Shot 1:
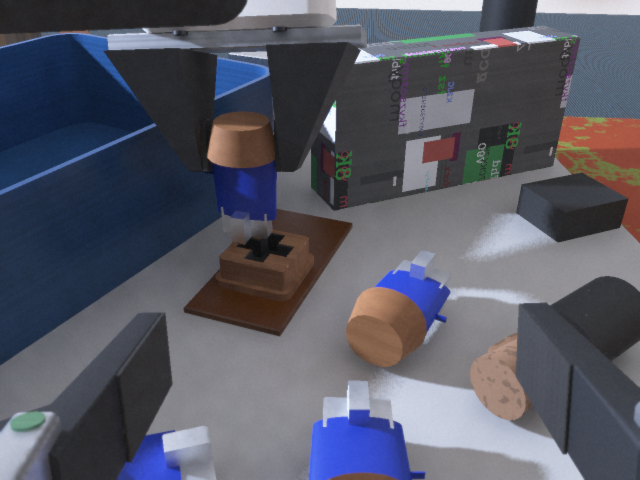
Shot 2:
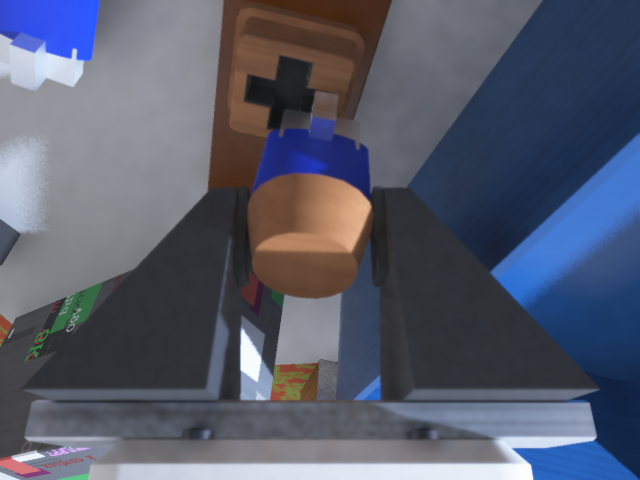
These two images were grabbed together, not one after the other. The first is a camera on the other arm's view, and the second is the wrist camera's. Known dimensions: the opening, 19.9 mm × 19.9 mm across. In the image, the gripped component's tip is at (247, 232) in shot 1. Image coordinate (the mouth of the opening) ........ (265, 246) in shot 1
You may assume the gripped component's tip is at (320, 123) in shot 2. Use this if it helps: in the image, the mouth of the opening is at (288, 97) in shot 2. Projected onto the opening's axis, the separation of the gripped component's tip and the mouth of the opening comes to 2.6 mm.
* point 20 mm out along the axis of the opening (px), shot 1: (263, 199)
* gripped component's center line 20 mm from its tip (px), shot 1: (245, 185)
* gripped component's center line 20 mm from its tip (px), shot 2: (314, 178)
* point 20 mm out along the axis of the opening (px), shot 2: (278, 150)
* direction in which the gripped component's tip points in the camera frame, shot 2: [0.08, -0.73, 0.68]
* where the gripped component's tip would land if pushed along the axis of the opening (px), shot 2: (321, 117)
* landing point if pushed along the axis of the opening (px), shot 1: (248, 238)
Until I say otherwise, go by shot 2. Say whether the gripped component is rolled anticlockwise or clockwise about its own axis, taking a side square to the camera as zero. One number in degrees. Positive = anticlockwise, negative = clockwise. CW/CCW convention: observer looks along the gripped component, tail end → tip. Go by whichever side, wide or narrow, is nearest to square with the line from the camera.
-4
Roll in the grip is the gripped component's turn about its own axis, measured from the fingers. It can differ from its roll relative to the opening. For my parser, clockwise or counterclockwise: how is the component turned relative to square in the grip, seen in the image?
clockwise
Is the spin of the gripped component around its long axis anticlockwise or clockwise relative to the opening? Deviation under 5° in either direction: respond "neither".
neither
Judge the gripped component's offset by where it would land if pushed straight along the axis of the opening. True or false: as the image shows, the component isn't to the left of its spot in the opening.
True
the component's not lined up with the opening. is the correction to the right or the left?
to the left
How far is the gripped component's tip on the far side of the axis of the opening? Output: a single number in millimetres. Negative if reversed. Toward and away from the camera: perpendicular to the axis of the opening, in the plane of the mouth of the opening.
+4.0
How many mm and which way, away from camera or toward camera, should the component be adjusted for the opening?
4.0 mm toward the camera.
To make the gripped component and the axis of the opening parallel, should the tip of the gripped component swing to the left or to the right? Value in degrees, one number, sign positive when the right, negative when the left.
0
